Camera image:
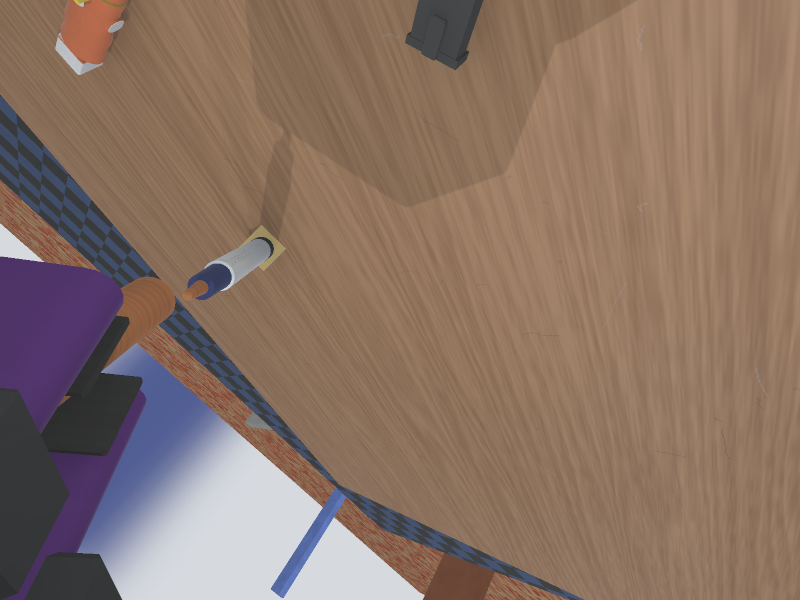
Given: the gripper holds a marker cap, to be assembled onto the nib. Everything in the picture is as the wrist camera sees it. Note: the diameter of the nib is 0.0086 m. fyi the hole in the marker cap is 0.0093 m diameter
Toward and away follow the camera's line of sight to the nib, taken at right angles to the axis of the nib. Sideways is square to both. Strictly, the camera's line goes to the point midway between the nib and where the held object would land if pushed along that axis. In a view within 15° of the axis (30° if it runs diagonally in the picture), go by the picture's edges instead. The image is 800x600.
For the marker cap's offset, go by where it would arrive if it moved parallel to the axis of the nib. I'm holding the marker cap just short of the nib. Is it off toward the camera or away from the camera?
It's off away from the camera.
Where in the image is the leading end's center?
[151, 299]
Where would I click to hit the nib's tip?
[186, 296]
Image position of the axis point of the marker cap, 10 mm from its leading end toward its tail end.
[132, 312]
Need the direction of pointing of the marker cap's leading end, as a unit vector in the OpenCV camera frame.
[-0.04, -0.30, 0.95]
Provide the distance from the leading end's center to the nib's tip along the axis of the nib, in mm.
7.4 mm
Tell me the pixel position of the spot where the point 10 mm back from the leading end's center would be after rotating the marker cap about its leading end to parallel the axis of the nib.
[131, 310]
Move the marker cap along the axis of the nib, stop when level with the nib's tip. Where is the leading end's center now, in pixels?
[164, 292]
